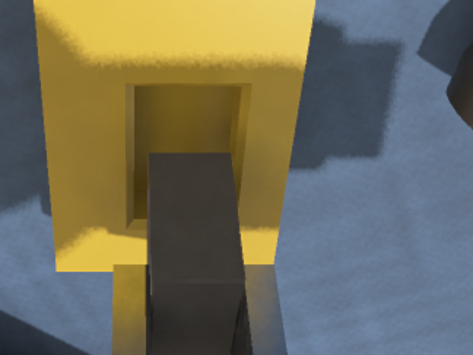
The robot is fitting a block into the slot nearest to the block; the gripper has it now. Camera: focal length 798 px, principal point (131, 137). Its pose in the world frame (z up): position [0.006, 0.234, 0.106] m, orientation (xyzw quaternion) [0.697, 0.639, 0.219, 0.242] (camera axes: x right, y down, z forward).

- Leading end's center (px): (185, 201)
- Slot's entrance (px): (184, 162)
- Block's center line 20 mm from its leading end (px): (192, 313)
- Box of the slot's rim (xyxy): [133, 90, 242, 224]
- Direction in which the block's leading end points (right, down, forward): [0.00, -0.72, 0.69]
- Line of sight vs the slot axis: 40 degrees
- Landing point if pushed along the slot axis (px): (184, 189)
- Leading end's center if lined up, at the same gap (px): (185, 173)
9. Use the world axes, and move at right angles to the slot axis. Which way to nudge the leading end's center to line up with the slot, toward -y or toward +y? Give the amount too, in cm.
+y, 0.02 cm
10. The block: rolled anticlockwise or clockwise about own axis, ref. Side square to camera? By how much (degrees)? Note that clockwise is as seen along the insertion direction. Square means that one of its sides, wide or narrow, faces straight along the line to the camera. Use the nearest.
Clockwise, 5 degrees
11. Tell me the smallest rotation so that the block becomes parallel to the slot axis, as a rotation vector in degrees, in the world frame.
[-1, -8, 0]
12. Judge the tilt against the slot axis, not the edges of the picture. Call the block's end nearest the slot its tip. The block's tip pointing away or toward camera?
toward
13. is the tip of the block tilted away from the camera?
no
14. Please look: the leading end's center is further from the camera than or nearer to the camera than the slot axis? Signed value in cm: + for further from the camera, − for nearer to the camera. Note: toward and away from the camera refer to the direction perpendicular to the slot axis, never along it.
0.57
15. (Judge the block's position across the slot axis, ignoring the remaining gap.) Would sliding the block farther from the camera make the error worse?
Yes
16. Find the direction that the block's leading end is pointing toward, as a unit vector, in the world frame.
[-0.14, 0.01, -0.99]
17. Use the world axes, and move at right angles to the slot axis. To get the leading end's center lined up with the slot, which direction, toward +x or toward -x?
-x
